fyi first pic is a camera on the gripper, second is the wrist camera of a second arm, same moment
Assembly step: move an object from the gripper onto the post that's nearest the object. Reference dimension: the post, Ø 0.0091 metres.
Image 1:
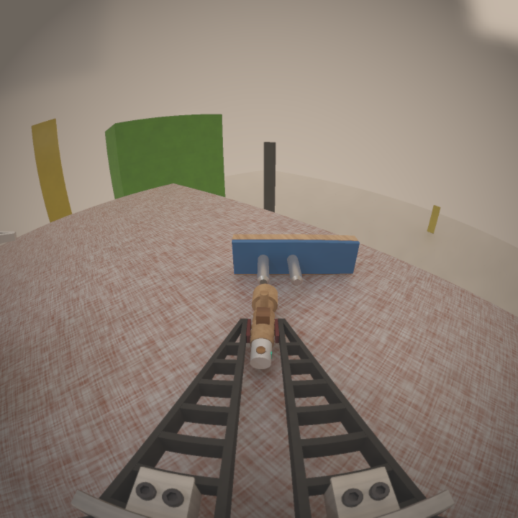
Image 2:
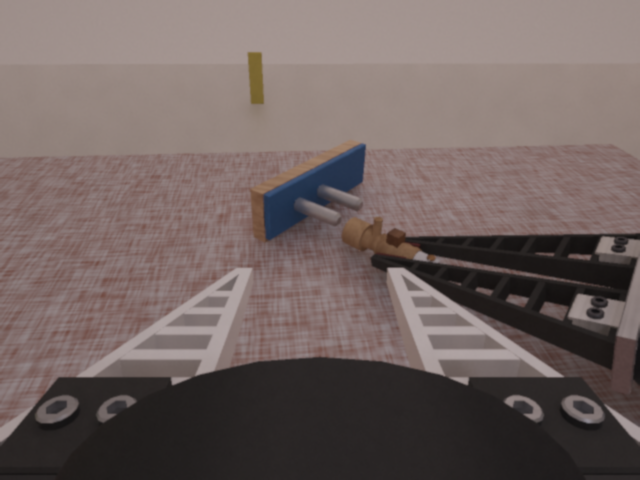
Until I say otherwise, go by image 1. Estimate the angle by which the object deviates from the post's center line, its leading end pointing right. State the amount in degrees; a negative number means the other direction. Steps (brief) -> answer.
Leading end at (265, 293)
50 mm back along its center line: (261, 349)
If it were straight, that would be at (266, 349)
The difference has a component of 4.8 px left
At about 1.81 px/mm, that's 4.8 / 1.81 = 2.7 mm
Its back end leans asin(2.7 / 50) = 3° that way, so its leading end points right
Answer: 3
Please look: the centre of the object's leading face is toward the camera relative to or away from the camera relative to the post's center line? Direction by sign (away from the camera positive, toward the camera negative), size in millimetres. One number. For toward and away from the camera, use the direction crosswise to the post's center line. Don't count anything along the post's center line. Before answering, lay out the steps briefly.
Image 1: leading end at (265, 293), post at (263, 282)
Image 2: leading end at (350, 230), post at (339, 220)
Let g be the gap along the axis, d the offset away from image 1's camera, and s the offset to the right in image 1
s ≈ 1.5 mm
In image 1 it looks 8.1 mm out along the axis: 0.58 g + 0.81 d - 0.01 s = 8.1
In image 2 it looks 8.4 mm out along the axis: 0.88 g + 0.29 d + 0.38 s = 8.4
Solving: g = 7.3 mm, d = 4.8 mm
Answer: 4.8
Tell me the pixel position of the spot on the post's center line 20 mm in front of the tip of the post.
(263, 299)
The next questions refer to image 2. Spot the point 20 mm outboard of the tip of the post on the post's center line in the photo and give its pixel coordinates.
(366, 231)
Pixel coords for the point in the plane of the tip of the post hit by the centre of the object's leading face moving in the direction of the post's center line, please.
(340, 226)
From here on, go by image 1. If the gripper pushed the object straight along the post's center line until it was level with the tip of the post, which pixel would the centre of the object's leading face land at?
(265, 287)
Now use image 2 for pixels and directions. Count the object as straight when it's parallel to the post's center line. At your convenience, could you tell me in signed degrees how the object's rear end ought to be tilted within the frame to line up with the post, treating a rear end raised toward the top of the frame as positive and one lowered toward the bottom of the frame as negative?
+2°
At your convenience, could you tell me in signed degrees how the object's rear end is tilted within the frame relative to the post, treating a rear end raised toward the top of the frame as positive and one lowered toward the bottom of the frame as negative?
-2°
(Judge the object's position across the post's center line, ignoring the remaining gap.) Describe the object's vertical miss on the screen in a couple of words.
Too far down
